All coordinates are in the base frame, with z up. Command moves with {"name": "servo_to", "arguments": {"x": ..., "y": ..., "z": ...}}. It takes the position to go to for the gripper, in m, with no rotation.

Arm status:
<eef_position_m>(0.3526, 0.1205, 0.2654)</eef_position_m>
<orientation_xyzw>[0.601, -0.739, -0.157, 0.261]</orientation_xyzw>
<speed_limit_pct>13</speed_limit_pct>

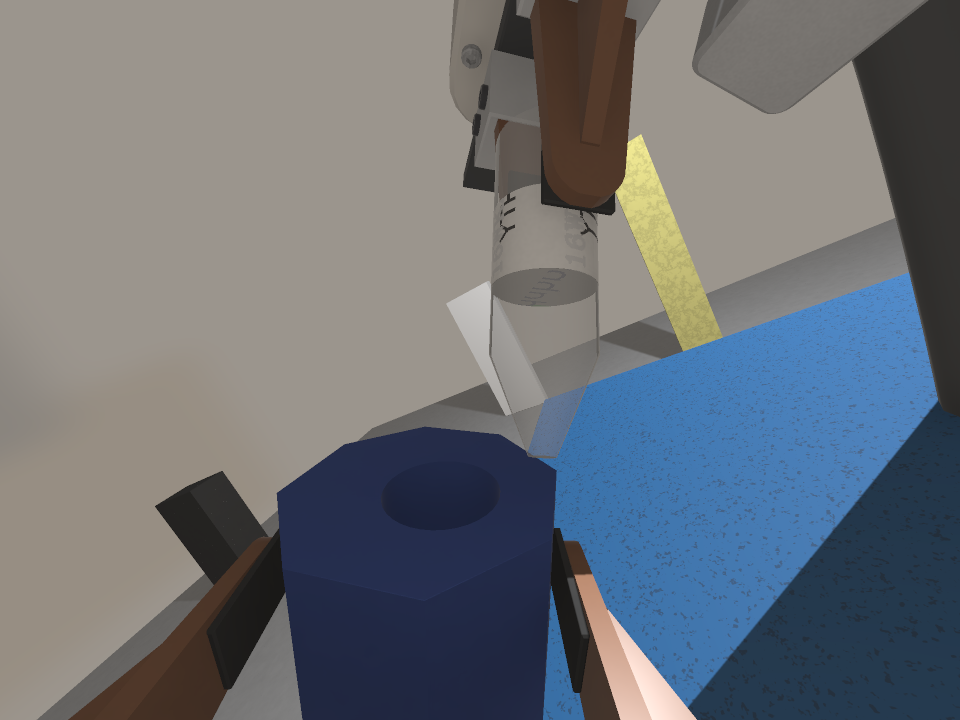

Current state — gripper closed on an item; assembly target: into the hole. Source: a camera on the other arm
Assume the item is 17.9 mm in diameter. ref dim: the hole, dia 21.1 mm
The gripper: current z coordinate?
0.2654

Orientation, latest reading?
[0.601, -0.739, -0.157, 0.261]
